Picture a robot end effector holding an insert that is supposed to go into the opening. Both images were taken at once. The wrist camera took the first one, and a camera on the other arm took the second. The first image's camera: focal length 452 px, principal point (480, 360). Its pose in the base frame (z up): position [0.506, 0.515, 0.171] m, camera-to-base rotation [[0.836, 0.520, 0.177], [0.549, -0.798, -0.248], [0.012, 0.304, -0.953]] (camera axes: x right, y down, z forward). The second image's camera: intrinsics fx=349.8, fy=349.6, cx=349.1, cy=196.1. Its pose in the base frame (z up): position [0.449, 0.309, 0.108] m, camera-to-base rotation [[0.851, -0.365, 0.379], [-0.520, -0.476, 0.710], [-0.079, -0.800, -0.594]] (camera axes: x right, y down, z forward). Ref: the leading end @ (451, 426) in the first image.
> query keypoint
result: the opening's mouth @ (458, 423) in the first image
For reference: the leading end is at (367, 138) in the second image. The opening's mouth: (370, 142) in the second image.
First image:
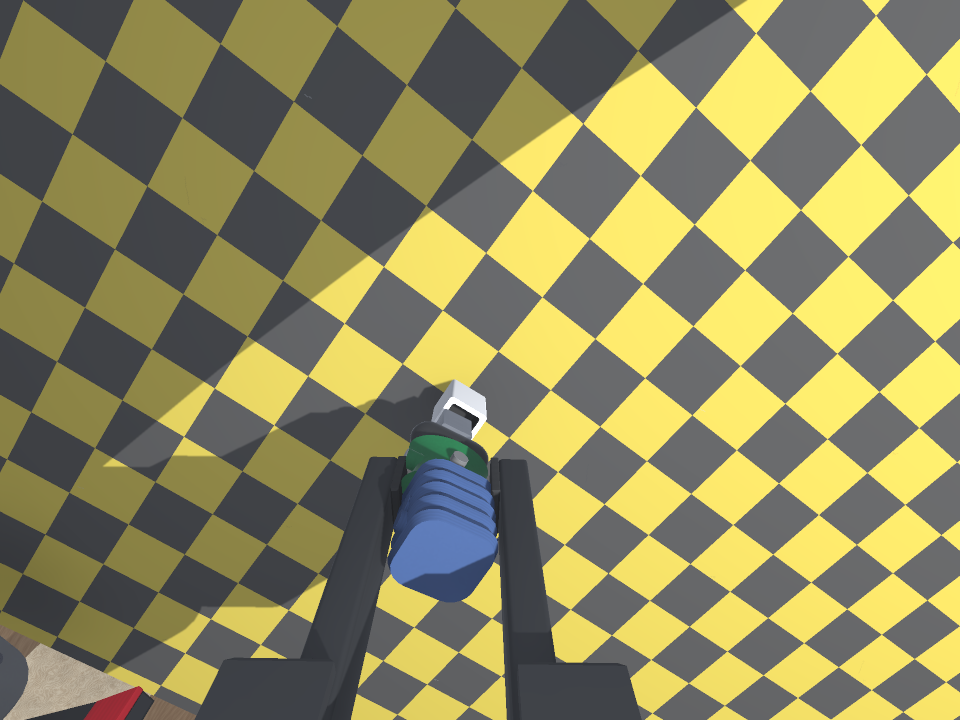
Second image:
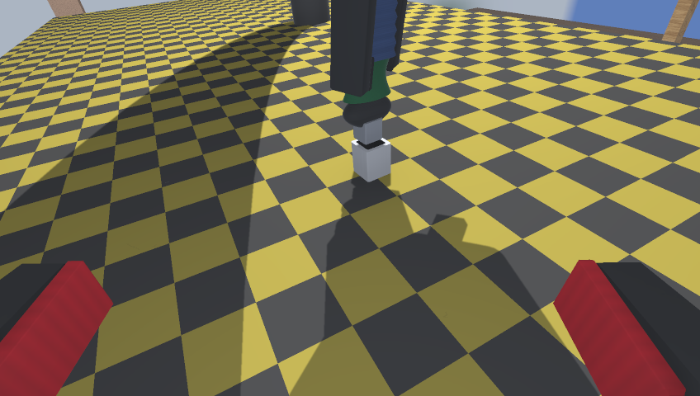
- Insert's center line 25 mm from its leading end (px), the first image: (448, 464)
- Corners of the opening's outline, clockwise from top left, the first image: (453, 403), (479, 419), (462, 442), (437, 427)
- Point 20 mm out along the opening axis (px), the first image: (456, 450)
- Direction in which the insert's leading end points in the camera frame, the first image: [-0.03, -0.34, 0.94]
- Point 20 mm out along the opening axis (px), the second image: (369, 106)
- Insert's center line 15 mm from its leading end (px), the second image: (367, 111)
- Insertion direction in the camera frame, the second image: [0.08, 0.80, 0.59]
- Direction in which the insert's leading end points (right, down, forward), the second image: [0.04, 0.80, 0.60]
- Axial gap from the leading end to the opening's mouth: 4 mm
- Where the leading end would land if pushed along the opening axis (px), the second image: (368, 144)
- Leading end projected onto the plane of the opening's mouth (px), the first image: (451, 422)
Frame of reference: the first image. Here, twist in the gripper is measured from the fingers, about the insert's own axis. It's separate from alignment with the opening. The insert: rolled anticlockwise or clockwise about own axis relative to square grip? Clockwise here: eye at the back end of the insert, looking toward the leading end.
Clockwise
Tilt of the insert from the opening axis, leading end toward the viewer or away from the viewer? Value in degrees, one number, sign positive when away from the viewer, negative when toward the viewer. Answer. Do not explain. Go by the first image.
-1.9
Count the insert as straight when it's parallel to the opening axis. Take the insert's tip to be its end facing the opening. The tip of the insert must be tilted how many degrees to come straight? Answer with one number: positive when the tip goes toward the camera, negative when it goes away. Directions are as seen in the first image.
-1.9°
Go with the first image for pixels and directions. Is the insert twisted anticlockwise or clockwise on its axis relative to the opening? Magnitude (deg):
3.4 deg anticlockwise
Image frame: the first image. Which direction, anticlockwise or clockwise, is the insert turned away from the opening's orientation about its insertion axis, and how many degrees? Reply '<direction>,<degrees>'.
anticlockwise,3.4
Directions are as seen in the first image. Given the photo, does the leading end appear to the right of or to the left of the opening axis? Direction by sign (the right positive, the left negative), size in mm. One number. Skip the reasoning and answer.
-2
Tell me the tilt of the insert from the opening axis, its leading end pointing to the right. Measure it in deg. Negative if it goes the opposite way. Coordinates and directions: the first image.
-1.1
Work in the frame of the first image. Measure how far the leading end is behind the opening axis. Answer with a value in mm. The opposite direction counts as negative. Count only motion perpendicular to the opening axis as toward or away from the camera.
0
